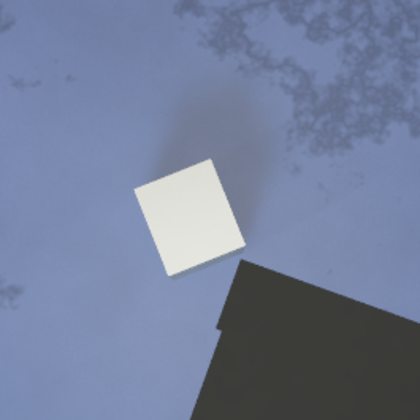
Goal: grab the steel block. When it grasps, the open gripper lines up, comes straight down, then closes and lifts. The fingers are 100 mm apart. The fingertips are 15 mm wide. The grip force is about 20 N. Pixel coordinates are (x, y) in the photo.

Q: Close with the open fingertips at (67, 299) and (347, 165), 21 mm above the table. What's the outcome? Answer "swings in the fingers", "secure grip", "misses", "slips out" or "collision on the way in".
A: secure grip
